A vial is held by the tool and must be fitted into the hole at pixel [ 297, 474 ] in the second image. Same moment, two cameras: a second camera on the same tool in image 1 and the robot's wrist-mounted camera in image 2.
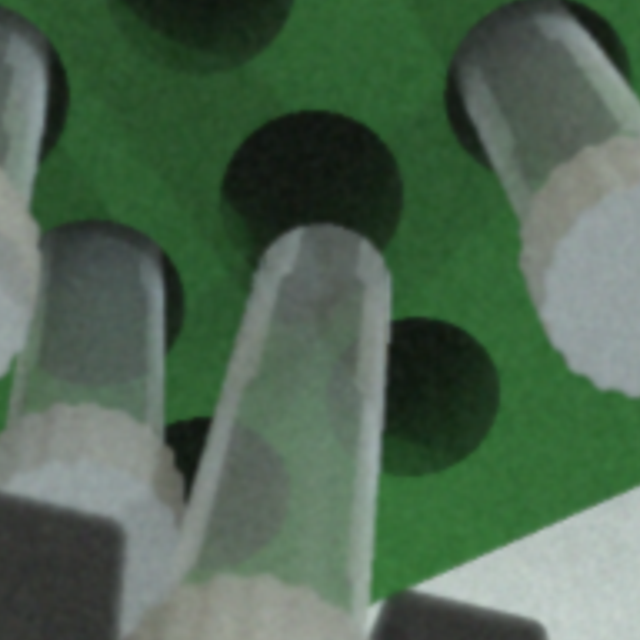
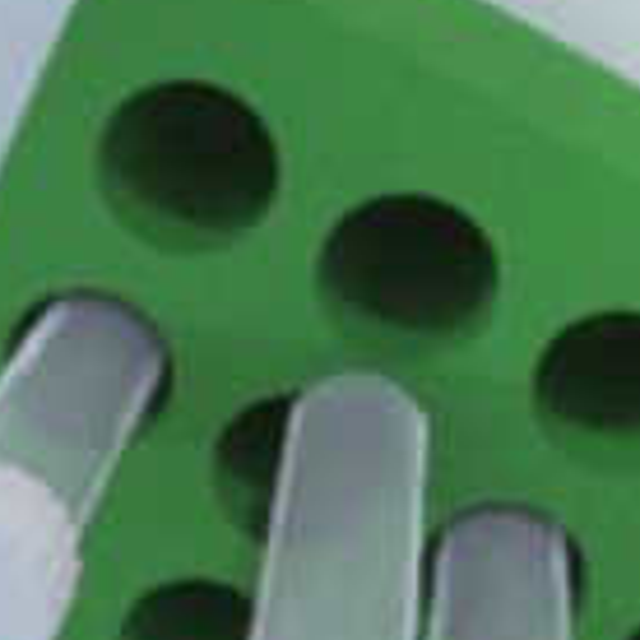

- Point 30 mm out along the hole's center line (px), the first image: [348, 379]
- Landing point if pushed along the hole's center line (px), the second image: [359, 421]
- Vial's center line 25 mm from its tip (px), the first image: [299, 419]
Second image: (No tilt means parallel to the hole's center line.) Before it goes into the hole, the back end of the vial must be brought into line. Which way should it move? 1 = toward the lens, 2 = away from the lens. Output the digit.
1
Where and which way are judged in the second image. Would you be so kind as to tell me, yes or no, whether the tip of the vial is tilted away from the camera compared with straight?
No
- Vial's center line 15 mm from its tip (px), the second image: [344, 545]
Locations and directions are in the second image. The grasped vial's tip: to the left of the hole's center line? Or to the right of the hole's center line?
Right
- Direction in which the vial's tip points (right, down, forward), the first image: [0.09, -0.39, 0.92]
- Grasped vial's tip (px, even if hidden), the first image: [322, 287]
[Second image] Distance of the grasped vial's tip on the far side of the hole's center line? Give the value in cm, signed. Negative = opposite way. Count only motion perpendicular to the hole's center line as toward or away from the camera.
-0.51
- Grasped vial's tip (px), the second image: [358, 425]
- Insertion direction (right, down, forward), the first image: [-0.03, -0.45, 0.89]
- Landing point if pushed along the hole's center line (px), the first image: [322, 283]
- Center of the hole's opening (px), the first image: [311, 199]
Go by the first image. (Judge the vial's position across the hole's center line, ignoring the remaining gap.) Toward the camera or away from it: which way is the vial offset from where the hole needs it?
Away
